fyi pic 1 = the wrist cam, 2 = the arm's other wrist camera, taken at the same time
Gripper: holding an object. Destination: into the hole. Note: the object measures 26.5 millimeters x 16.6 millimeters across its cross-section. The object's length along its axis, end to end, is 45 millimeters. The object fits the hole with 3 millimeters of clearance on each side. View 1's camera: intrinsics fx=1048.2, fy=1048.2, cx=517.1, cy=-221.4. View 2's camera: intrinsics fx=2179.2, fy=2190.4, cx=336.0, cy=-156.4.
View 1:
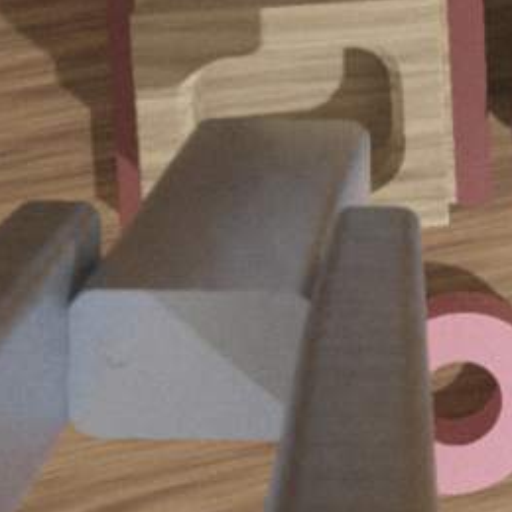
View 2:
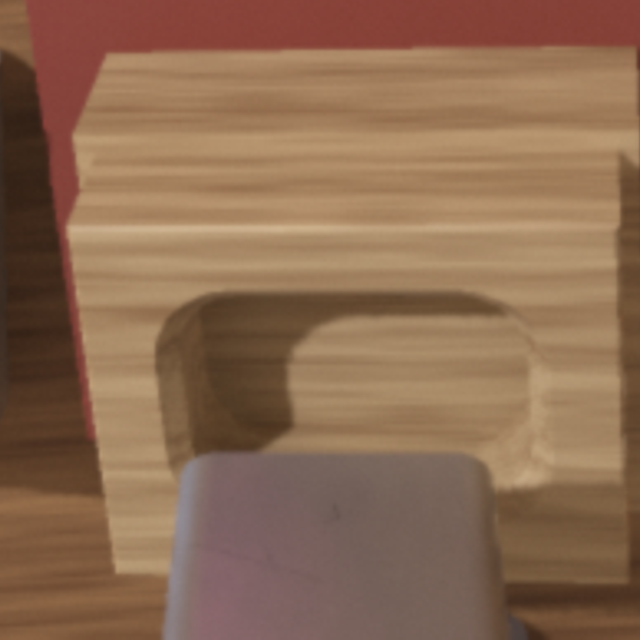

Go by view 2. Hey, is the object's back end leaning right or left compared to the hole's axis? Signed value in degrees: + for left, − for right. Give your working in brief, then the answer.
Tip at (336, 533)
10 mm back along its center line: (336, 614)
If it were straight, that would be at (323, 618)
The difference has a component of 12.6 px right
At about 12.38 px/mm, that's 12.6 / 12.38 = 1.0 mm
Its back end leans asin(1.0 / 10) = 6° that way, so its tip points left
Answer: -6

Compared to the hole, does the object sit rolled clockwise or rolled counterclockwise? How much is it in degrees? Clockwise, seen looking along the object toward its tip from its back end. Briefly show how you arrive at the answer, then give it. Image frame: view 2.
Across its tip, its midline runs from (180, 533) to (492, 533)
Matched to the hole, that would run from (181, 542) to (492, 524)
So it's rolled about 4° clockwise
Answer: 4° clockwise

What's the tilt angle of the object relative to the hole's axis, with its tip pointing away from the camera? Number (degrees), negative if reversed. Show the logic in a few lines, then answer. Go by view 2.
Tip at (336, 533)
10 mm back along its center line: (336, 614)
If it were straight, that would be at (323, 618)
The difference has a component of 5.6 px towards the camera
At about 9.59 px/mm, that's 5.6 / 9.59 = 0.6 mm
Its back end leans asin(0.6 / 10) = 3° that way, so its tip points away from the camera
Answer: 3

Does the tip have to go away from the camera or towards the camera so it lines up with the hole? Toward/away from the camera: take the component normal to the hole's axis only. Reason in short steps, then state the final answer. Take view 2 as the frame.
View 2: tip at (336, 533), hole at (353, 411)
View 1: tip at (280, 173), hole at (292, 123)
Let g be the gap along the axis, d the offset away from view 2's camera, and s the offset to the right in view 2
s ≈ 0.2 mm
In view 2 it looks 10.1 mm out along the axis: 0.62 g + 0.79 d = 10.1
In view 1 it looks 7.1 mm out along the axis: 0.35 g - 0.93 d + 0.07 s = 7.1
Solving: g = 17.6 mm, d = -1.0 mm
Answer: away
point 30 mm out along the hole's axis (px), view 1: (274, 204)
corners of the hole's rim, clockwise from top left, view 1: (187, 64), (388, 47), (395, 180), (195, 200)
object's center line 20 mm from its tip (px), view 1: (248, 244)
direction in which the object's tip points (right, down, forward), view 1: [-0.02, -0.08, 1.00]
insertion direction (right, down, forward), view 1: [-0.13, -0.04, 0.99]
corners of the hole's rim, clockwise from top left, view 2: (169, 308), (524, 309), (534, 512), (193, 507)
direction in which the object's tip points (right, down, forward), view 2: [0.00, -0.36, 0.93]
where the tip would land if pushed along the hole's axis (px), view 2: (357, 403)
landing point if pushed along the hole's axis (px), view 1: (290, 129)
